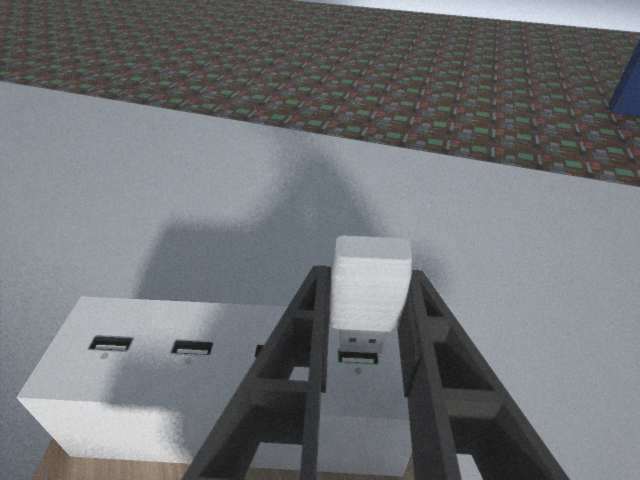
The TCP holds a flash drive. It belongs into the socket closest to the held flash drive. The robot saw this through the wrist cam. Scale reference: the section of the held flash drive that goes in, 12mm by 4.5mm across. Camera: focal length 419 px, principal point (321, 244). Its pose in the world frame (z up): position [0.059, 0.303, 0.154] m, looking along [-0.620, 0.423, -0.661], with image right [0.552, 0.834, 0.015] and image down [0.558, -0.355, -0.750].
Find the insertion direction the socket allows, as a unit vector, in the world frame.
[0.00, 0.00, -1.00]

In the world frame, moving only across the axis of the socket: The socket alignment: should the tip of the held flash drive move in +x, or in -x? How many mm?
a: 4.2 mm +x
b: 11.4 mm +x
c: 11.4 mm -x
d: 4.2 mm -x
d

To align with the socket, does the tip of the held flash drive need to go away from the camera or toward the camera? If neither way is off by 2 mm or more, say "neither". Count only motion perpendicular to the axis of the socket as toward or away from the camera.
Away

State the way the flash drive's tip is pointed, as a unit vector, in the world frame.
[0.00, 0.00, -1.00]

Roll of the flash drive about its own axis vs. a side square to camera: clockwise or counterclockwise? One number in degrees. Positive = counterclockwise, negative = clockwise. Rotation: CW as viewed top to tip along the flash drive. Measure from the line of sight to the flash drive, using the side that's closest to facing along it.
+7

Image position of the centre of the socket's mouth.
(358, 356)

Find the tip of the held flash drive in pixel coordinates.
(360, 346)

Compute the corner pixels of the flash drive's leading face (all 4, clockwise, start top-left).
(339, 338), (381, 340), (382, 353), (339, 351)

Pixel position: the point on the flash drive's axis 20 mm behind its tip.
(366, 299)

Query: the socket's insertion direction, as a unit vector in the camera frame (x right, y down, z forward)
[-0.02, 0.75, 0.66]

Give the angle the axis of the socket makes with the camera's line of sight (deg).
34

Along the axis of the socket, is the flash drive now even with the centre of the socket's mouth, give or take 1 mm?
No

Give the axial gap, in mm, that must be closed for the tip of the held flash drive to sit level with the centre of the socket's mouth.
13.2 mm

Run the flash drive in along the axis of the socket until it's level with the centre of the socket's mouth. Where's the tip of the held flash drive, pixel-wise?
(357, 371)
